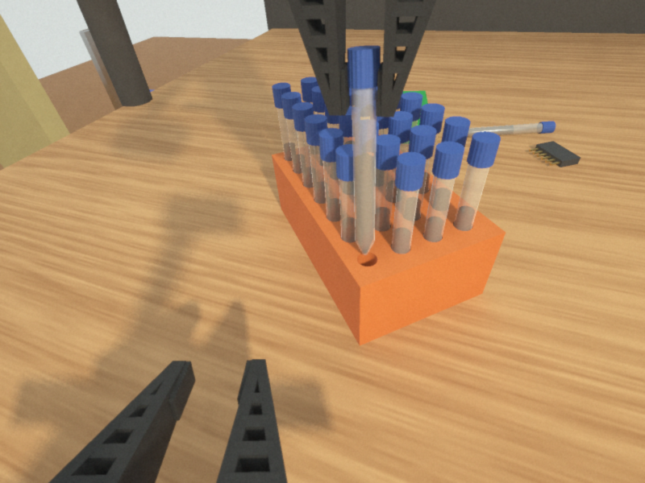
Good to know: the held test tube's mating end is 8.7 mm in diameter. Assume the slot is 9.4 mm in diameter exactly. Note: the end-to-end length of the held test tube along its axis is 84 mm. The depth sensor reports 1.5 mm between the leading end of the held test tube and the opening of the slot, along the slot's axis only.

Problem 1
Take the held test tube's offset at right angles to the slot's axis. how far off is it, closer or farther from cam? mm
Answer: farther, 2.1 mm
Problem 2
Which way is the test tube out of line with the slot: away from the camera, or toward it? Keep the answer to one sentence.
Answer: It is out of line away from the camera.
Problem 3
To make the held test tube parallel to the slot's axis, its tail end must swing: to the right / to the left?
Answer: Right
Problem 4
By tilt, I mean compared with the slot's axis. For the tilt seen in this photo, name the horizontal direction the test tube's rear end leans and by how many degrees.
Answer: Left, 2°
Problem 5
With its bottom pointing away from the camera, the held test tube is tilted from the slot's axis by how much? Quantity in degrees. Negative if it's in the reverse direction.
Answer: -7
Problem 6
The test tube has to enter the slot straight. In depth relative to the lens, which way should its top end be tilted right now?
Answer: Toward the lens
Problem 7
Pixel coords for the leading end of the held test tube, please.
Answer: (365, 253)
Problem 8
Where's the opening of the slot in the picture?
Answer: (367, 259)
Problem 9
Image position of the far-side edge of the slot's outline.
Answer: (367, 252)
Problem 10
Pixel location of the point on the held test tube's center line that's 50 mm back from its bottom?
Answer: (364, 149)
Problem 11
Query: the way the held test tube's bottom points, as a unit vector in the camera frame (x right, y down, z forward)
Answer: [0.08, 0.81, 0.57]
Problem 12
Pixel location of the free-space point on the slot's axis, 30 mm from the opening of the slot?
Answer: (368, 207)
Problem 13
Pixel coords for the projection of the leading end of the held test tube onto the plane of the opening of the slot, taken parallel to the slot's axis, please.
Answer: (365, 256)
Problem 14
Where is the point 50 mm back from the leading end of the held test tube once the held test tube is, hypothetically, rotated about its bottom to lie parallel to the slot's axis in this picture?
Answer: (367, 156)
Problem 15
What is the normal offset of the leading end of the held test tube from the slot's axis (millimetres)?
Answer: 2.3 mm
